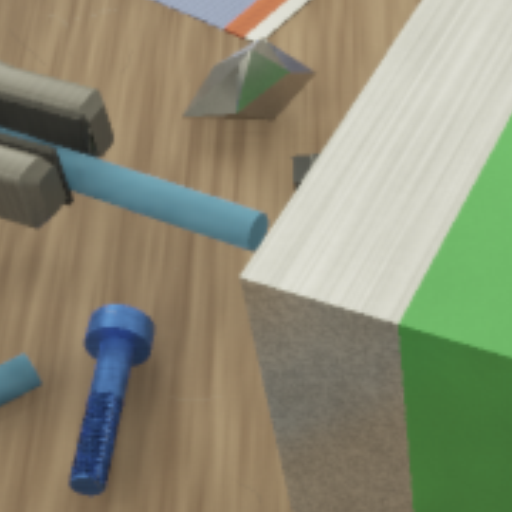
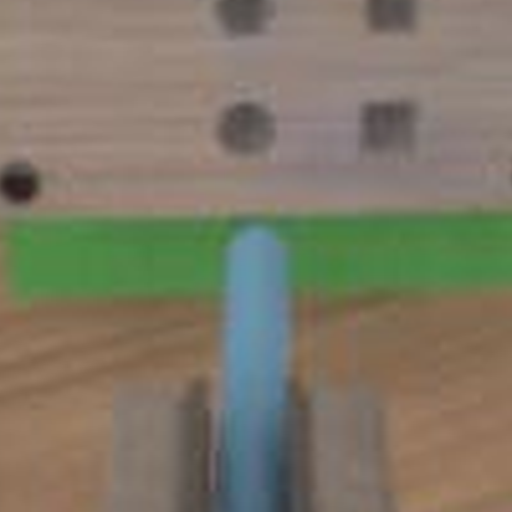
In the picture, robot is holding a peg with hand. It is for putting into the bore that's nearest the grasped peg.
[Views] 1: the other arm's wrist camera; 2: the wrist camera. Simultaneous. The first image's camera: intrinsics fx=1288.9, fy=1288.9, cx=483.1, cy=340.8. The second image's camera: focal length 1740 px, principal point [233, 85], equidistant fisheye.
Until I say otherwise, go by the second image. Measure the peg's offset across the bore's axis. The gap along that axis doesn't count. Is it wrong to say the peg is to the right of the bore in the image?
No
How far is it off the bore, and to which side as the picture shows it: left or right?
1.0 mm to the right
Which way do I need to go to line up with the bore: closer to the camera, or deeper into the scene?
Closer to the camera.
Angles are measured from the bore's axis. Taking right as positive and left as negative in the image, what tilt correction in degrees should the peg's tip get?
-2°
